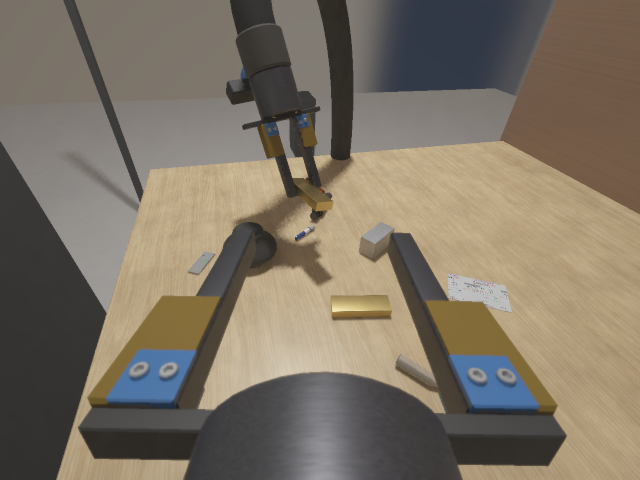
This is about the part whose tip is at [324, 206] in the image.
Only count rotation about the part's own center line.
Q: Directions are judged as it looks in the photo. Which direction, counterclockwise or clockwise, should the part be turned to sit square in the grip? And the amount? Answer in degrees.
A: counterclockwise, 17 degrees

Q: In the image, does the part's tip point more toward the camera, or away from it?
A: toward

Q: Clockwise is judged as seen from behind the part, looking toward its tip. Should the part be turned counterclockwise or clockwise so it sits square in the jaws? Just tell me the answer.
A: clockwise

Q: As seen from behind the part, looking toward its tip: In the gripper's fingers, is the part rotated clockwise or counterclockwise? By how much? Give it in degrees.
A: counterclockwise, 17 degrees

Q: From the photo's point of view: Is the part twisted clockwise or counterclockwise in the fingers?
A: clockwise
